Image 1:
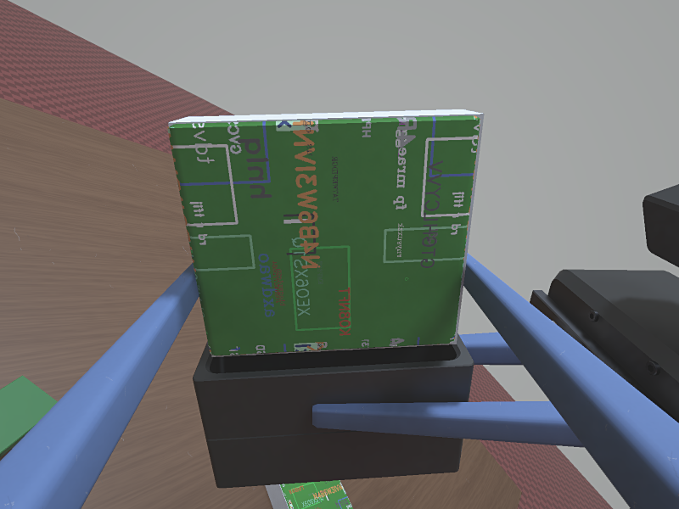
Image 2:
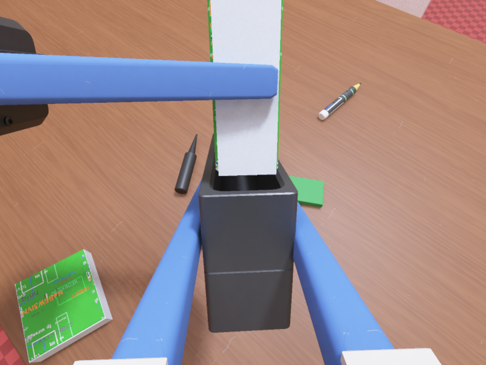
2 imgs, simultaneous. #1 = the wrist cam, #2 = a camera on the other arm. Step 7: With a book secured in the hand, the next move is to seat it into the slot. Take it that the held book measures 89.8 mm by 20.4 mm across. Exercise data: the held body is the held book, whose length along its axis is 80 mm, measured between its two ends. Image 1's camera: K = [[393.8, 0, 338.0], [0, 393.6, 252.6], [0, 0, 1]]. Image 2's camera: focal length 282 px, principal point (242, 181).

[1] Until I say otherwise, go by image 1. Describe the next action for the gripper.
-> It's lined up and straight, so push it straight in.
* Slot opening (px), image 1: (333, 345)
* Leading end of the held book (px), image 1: (333, 335)
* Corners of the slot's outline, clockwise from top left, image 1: (220, 334), (442, 322), (460, 357), (206, 371)
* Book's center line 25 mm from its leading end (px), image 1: (331, 277)
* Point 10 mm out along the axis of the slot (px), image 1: (332, 323)
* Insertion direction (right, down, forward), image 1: [0.02, 0.91, 0.40]
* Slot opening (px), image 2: (241, 152)
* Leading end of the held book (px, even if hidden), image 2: (241, 142)
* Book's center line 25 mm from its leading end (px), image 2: (240, 86)
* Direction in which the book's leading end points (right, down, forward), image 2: [0.01, 0.93, 0.36]
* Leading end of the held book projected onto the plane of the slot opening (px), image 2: (241, 152)
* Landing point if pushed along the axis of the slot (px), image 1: (333, 345)
